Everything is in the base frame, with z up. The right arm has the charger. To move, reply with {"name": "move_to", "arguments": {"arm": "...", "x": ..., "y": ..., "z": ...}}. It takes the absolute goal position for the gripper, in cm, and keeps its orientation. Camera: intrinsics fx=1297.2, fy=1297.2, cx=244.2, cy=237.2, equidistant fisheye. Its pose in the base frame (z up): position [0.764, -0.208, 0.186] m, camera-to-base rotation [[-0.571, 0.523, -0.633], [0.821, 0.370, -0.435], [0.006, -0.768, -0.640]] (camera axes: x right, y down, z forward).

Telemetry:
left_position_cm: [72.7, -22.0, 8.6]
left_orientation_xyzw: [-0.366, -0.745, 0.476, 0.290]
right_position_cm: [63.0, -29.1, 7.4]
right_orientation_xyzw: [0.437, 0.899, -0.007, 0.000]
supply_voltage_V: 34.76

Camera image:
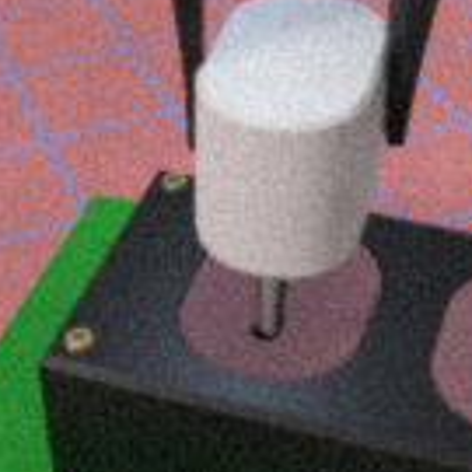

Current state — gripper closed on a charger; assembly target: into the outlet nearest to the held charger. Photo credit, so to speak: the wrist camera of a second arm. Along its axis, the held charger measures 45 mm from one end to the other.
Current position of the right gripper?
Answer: [63.0, -29.1, 7.4]

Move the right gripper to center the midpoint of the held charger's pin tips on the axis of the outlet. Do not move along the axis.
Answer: {"name": "move_to", "arguments": {"arm": "right", "x": 62.3, "y": -29.6, "z": 7.4}}

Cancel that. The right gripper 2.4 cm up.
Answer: {"name": "move_to", "arguments": {"arm": "right", "x": 63.0, "y": -29.1, "z": 9.8}}
